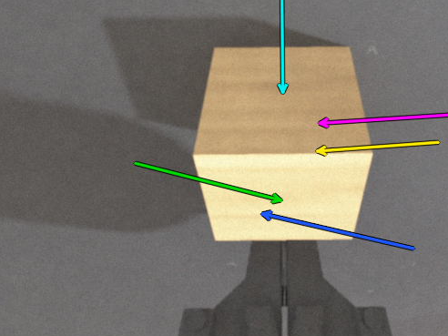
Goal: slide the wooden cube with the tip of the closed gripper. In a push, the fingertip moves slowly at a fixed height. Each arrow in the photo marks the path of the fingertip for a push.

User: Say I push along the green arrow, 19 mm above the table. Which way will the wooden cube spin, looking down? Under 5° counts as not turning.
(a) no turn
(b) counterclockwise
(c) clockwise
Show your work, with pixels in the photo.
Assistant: The push goes from (135, 163) to (280, 200).
In the photo, it goes mostly right.
The center of mass is at (282, 143). Projected to the push's height, it's at (283, 163).
The push's line passes below the center of mass.
Pushing right, below the center of mass, turns it counterclockwise.
Answer: b
